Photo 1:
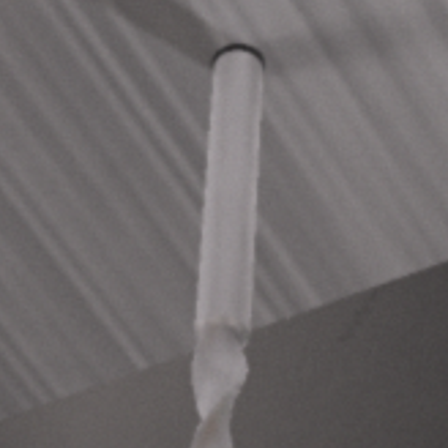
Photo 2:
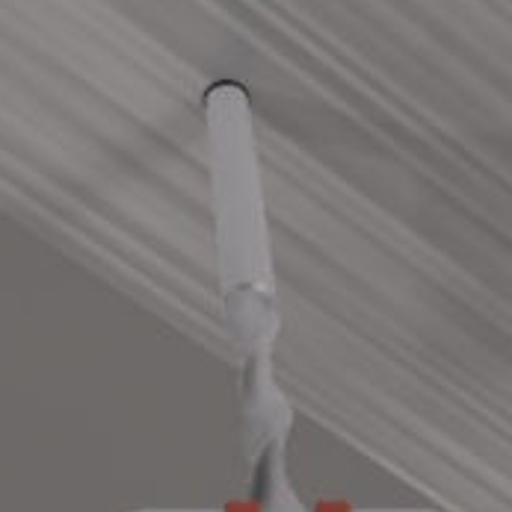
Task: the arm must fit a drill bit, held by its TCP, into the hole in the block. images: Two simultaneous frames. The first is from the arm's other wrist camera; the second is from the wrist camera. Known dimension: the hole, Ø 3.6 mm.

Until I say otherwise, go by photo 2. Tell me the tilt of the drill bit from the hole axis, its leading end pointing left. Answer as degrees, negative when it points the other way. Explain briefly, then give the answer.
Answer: Leading end at (226, 101)
30 mm back along its center line: (257, 361)
If it were straight, that would be at (226, 360)
The difference has a component of 30.6 px right
At about 17.07 px/mm, that's 30.6 / 17.07 = 1.8 mm
Its tail end leans asin(1.8 / 30) = 3° that way, so its leading end points left
Answer: 3
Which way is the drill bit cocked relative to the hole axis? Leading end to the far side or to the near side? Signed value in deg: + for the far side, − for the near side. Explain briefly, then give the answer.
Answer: If it were straight, the drill bit would be seen about 31° from end-on
It's seen about 31° from end-on
Its tail end leans 31 - 31 = 0°
Answer: 0
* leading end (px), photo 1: (238, 66)
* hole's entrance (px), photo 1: (238, 63)
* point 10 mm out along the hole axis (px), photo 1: (240, 168)
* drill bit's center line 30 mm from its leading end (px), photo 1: (218, 405)
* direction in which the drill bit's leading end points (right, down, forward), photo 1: [0.05, -0.54, 0.84]
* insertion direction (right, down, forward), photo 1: [0.00, -0.56, 0.83]
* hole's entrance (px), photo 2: (226, 100)
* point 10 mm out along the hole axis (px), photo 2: (226, 172)
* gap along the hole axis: 0.2 mm
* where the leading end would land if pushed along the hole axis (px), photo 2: (226, 100)
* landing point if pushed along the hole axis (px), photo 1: (238, 63)
